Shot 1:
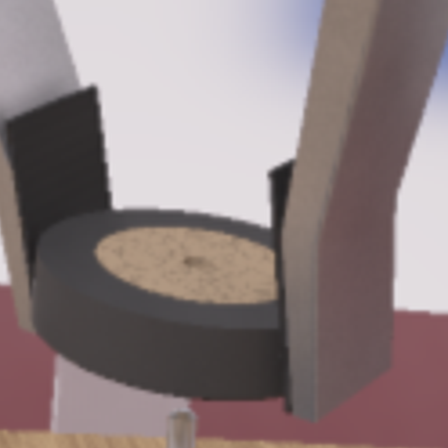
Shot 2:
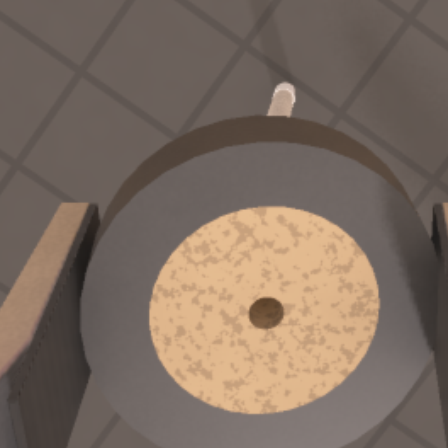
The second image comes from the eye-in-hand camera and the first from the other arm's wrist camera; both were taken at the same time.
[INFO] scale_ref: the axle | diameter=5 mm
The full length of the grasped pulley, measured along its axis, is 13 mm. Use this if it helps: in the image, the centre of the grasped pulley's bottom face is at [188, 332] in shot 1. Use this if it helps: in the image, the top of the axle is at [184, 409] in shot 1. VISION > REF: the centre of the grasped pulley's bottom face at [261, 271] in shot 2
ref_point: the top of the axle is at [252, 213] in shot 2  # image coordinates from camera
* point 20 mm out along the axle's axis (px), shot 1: [196, 297]
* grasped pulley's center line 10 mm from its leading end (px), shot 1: [196, 277]
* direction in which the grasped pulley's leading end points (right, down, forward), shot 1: [-0.13, 0.84, 0.53]
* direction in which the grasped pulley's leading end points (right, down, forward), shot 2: [-0.14, -0.24, 0.96]
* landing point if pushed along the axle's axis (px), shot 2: [267, 238]
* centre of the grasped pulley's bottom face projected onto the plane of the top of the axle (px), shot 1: [178, 417]
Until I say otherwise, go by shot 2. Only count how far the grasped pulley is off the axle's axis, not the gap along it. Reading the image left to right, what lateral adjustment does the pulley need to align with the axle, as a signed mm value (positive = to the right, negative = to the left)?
-3.7 mm
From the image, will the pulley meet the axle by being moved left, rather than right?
Yes
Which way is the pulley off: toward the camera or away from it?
Away from the camera, 3.8 mm.
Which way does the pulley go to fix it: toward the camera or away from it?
Toward the camera, 3.8 mm.
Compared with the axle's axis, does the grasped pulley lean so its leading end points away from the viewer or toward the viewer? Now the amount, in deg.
toward, 4.5°
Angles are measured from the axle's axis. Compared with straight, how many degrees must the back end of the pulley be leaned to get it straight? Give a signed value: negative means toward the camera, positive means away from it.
-4.5°
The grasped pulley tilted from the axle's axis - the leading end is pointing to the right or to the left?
left
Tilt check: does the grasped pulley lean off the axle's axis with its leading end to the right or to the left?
left
